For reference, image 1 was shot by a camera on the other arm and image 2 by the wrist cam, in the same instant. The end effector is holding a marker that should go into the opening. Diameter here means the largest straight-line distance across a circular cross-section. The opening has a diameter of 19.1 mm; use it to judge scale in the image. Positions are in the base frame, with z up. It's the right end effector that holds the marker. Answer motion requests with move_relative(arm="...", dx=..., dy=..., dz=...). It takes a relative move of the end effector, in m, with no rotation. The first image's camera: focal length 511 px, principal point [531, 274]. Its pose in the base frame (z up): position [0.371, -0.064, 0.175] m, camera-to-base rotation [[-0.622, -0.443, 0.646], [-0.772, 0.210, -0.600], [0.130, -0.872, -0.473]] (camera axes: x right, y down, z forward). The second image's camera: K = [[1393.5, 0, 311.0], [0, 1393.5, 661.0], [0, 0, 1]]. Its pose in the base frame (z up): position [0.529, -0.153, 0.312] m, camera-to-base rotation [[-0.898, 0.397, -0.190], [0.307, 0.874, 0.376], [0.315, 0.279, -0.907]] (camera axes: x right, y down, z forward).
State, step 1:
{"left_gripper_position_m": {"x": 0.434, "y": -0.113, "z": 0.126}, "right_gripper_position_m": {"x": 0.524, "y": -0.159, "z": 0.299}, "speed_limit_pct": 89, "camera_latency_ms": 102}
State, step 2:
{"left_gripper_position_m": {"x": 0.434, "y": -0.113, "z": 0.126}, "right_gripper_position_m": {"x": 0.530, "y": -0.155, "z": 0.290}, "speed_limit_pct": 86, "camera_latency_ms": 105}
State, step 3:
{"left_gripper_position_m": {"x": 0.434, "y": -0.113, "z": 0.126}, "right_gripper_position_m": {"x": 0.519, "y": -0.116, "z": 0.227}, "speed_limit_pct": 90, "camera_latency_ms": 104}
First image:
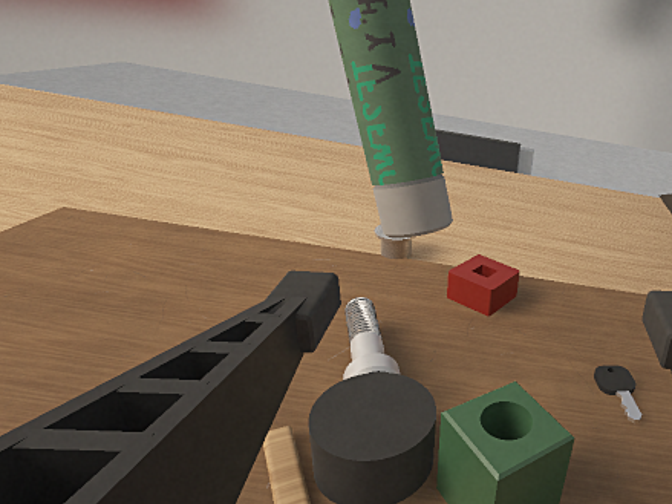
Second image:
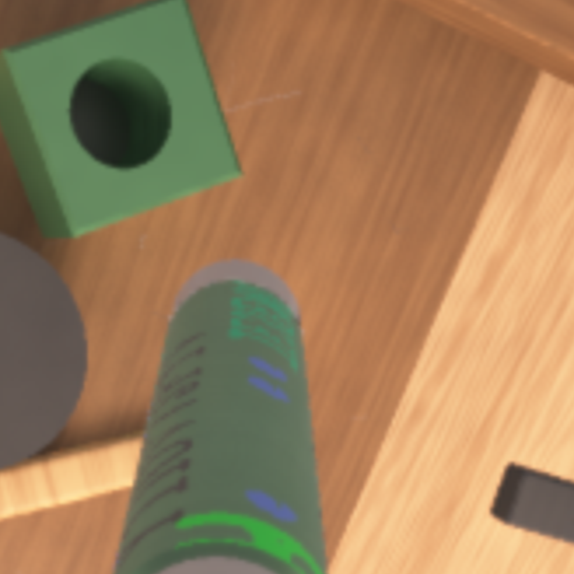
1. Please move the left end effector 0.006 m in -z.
move_relative(arm="left", dx=0.000, dy=0.000, dz=-0.006)
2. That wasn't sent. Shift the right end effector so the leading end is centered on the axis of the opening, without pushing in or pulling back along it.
move_relative(arm="right", dx=-0.010, dy=-0.031, dz=0.000)
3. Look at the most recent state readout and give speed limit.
90%
